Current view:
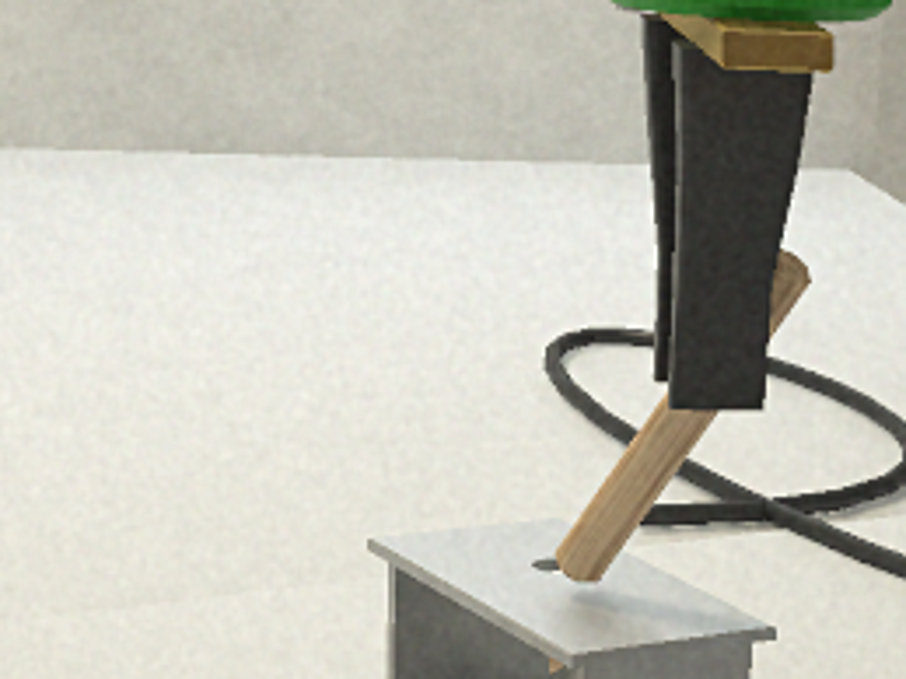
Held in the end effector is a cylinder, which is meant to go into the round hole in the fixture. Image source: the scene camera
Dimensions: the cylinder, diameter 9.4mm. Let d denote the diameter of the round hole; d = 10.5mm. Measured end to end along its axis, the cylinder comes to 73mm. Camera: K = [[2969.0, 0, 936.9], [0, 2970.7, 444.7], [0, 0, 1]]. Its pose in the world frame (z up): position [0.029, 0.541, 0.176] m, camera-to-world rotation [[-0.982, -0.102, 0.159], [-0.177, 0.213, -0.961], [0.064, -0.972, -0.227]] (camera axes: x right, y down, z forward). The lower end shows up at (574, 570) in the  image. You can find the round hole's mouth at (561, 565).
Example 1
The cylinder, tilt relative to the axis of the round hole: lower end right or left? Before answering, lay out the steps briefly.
Lower end at (574, 570)
50 mm back along its center line: (721, 361)
If it were straight, that would be at (584, 293)
The difference has a component of 137.6 px right
At about 5.82 px/mm, that's 137.6 / 5.82 = 23.6 mm
Its rear end leans asin(23.6 / 50) = 28° that way, so its lower end points left
Final answer: left

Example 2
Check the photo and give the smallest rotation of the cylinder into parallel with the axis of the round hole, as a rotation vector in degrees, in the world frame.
[8, 32, 0]

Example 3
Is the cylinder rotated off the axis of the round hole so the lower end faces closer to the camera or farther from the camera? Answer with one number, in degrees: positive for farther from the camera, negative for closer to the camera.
18

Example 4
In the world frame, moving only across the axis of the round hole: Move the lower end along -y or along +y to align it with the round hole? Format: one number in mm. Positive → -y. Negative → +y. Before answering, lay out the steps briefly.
Move right ≈ -2.3 mm, along [-0.96, -0.29, 0.00]
Move farther from the camera ≈ 16.9 mm, along [0.29, -0.96, 0.00]
y: -2.3 × -0.29 + 16.9 × -0.96 = -15.6 mm
Final answer: 15.6

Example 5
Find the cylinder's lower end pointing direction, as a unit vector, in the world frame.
[0.53, -0.13, -0.84]

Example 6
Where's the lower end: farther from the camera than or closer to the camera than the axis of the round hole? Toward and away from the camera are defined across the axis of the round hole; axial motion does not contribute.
closer
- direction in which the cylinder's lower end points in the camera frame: [-0.55, 0.73, 0.40]
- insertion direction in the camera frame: [-0.06, 0.97, 0.23]
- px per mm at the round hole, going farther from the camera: 1.5
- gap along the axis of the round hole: 4.0 mm
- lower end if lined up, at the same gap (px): (562, 544)
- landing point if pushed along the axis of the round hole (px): (573, 591)
